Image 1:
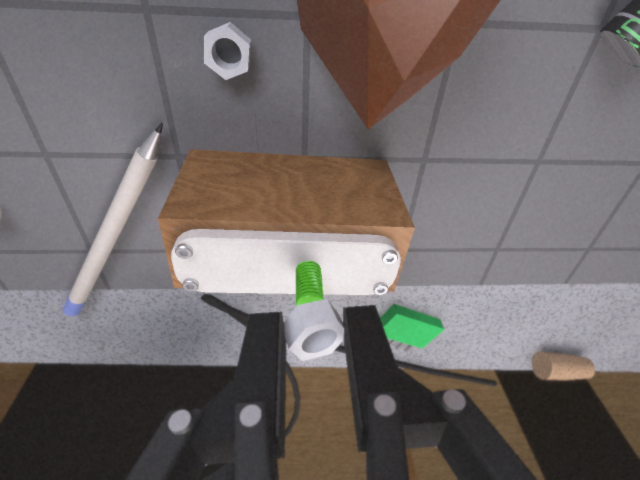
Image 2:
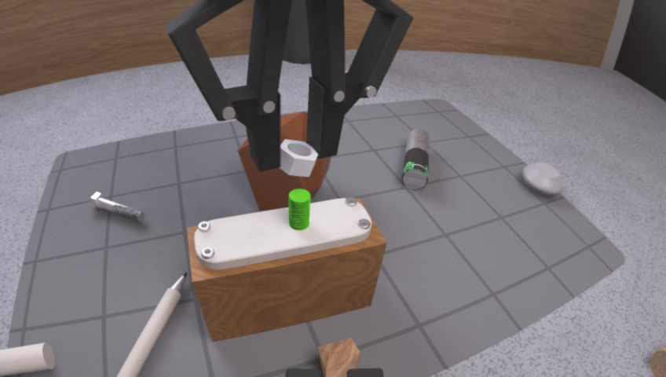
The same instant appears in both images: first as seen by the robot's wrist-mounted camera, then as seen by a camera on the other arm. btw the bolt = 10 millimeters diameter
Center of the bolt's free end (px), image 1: [310, 305]
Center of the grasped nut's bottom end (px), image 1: [310, 318]
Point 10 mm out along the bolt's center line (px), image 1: [311, 329]
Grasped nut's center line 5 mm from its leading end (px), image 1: [315, 331]
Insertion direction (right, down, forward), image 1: [-0.06, -0.64, 0.77]
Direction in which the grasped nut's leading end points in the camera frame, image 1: [-0.33, -0.61, 0.71]
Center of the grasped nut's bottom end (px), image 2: [294, 166]
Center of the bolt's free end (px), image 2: [299, 195]
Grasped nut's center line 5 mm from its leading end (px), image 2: [297, 156]
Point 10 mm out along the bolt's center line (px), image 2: [300, 176]
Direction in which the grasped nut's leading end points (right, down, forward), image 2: [-0.32, 0.80, 0.51]
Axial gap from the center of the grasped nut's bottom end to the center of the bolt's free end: 11.1 mm
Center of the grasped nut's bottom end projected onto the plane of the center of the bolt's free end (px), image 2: [293, 186]
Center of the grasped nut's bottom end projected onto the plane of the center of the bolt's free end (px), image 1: [308, 291]
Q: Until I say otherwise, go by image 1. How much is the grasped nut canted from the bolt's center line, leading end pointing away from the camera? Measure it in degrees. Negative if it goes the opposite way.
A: -1
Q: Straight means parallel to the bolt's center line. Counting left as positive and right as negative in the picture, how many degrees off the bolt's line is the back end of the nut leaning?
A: -16°
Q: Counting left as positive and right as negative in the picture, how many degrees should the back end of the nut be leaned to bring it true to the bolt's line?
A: 16°
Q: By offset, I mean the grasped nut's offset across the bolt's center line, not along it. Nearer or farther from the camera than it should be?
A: nearer
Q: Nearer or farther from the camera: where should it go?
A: farther
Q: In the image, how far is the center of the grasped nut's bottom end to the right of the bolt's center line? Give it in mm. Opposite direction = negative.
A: -0.2
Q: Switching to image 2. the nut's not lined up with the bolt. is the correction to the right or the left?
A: to the right
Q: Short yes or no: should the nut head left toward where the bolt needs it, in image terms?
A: No
